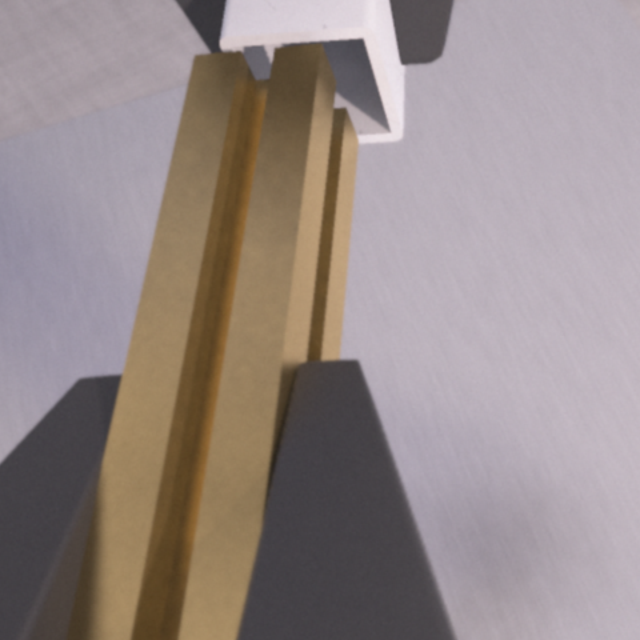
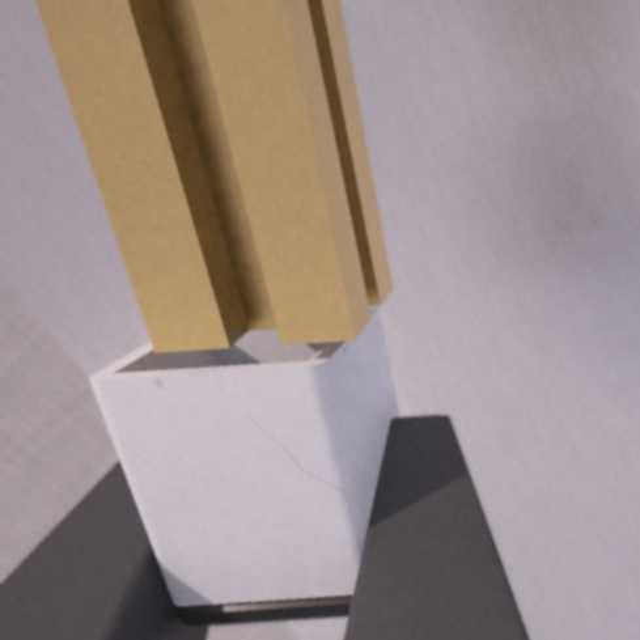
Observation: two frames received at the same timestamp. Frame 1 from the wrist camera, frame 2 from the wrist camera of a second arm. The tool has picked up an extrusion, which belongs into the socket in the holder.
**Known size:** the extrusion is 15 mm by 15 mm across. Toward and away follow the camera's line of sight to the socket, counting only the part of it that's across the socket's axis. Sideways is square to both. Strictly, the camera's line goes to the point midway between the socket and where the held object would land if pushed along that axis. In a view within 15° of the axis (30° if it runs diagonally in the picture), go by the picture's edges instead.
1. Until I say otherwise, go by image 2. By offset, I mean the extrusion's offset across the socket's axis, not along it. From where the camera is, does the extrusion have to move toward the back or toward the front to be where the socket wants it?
back

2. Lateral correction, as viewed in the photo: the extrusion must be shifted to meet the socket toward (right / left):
Left

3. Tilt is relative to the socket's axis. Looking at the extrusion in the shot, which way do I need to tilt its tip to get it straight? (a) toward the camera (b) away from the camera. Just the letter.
a

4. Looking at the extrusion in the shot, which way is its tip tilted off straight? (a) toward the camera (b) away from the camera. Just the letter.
b
